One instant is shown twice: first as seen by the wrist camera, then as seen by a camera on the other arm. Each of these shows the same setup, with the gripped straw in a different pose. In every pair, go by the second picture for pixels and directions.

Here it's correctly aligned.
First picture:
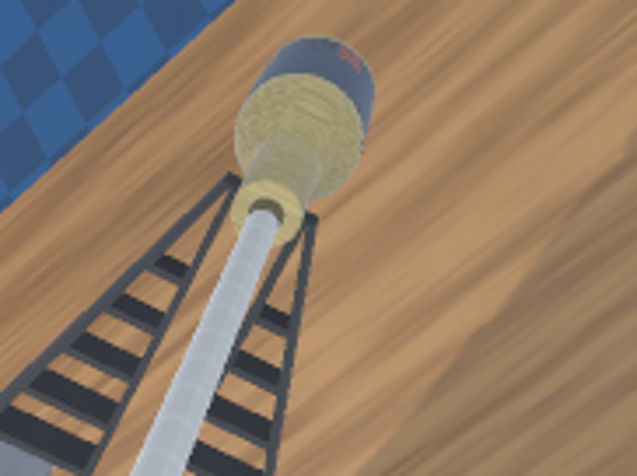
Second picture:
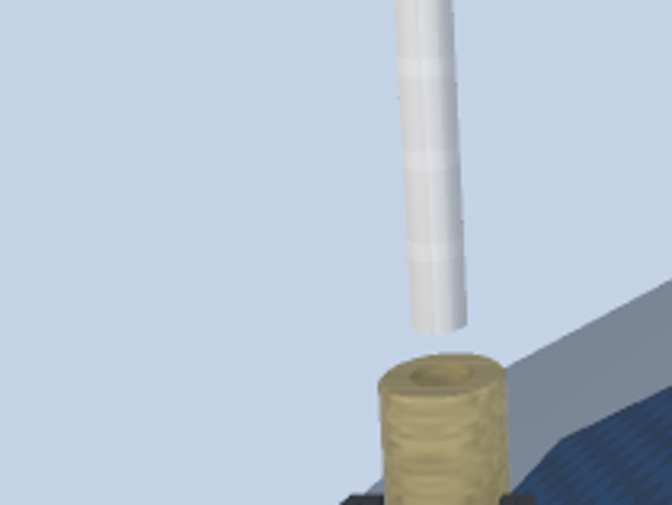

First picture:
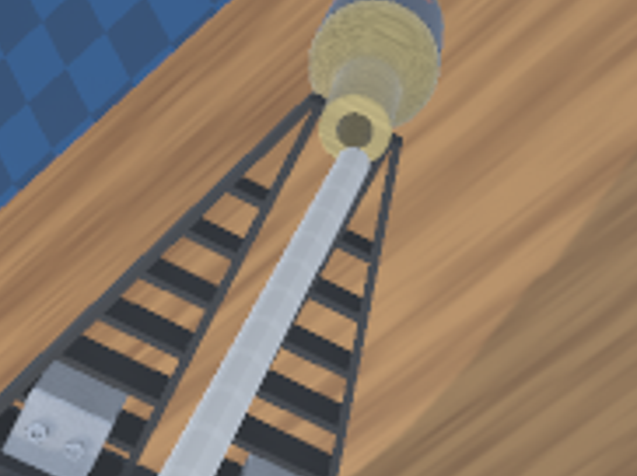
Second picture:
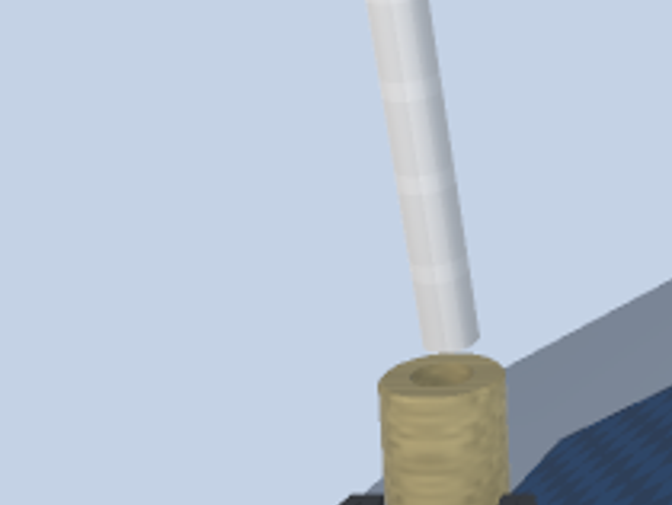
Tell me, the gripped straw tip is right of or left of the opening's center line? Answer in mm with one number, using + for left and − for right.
-1
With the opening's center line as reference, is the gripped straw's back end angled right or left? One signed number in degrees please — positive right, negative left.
-5.4
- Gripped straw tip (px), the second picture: (451, 339)
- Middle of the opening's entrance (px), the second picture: (442, 374)

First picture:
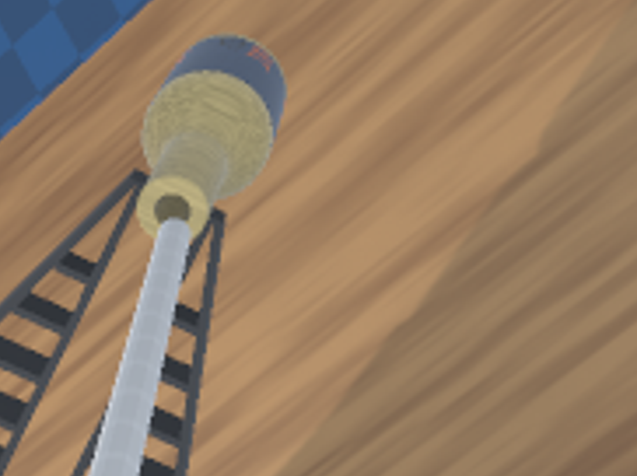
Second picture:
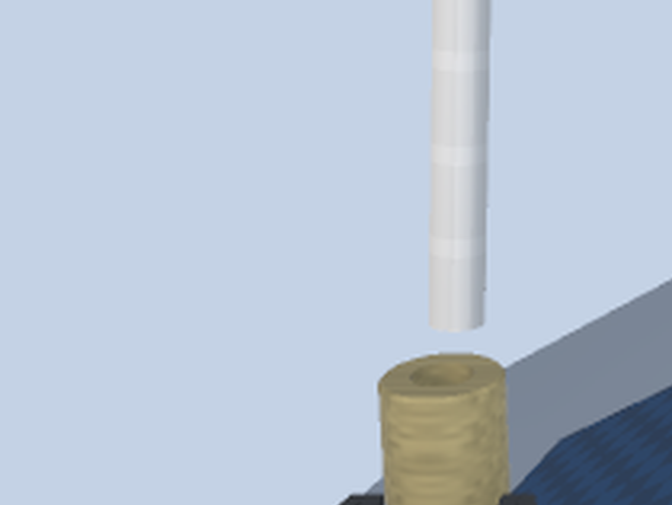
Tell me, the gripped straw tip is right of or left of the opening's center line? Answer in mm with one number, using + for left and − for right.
-2
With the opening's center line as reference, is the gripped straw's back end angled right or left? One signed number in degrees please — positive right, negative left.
3.4
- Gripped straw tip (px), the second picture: (456, 322)
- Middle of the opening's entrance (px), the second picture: (442, 374)

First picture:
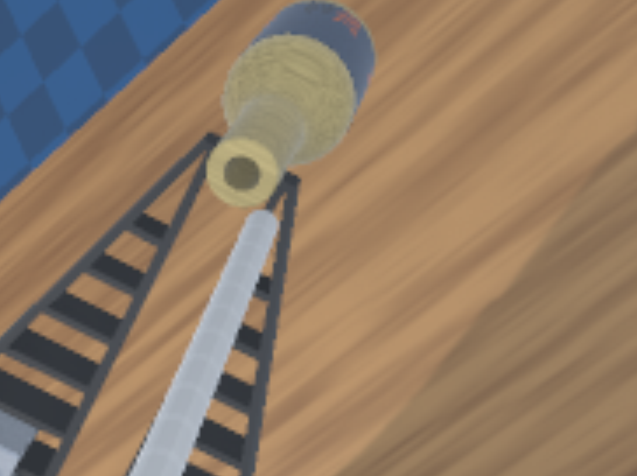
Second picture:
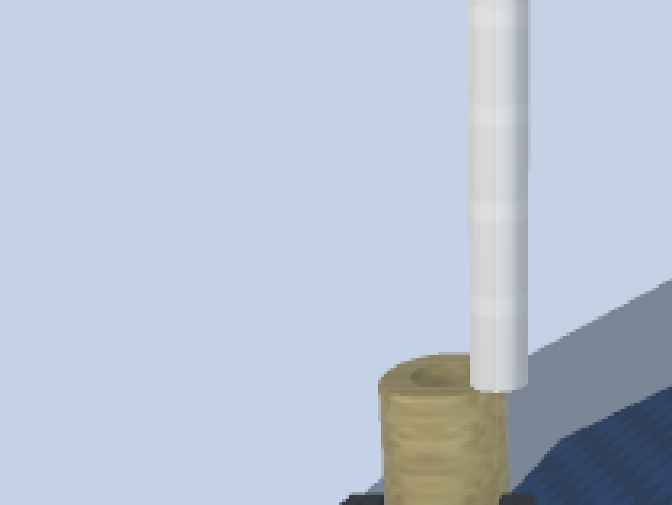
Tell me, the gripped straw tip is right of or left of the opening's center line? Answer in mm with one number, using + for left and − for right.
-6
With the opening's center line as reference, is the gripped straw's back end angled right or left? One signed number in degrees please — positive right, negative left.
2.2
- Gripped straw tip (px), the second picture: (499, 381)
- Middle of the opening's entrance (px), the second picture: (442, 374)

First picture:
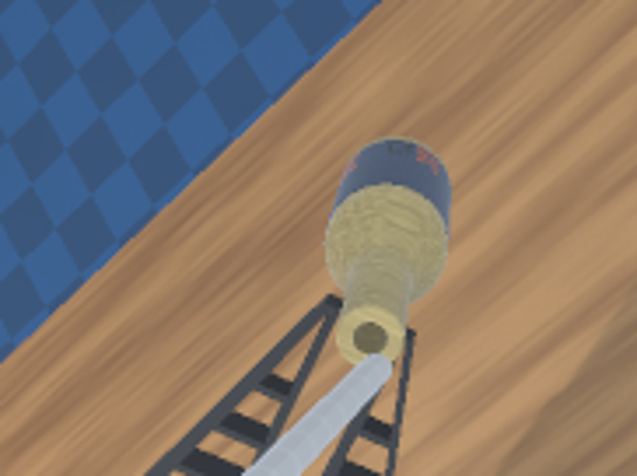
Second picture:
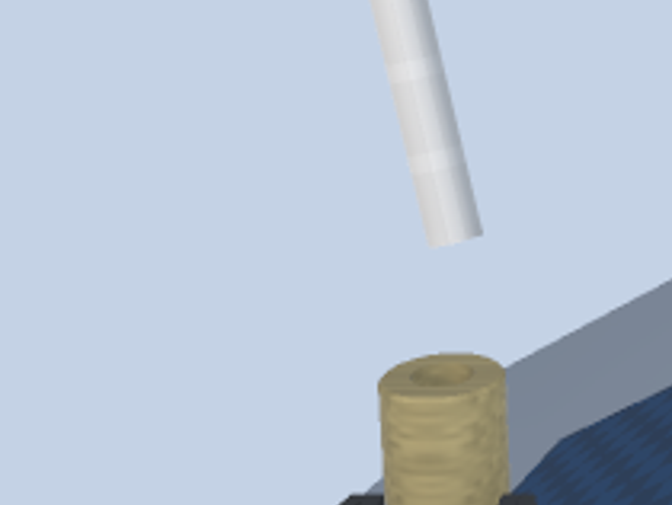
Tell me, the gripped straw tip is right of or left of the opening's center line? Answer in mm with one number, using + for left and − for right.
-2
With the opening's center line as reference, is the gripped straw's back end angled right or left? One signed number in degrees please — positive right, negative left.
-10.2
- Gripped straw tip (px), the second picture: (455, 239)
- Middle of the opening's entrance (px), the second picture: (442, 374)
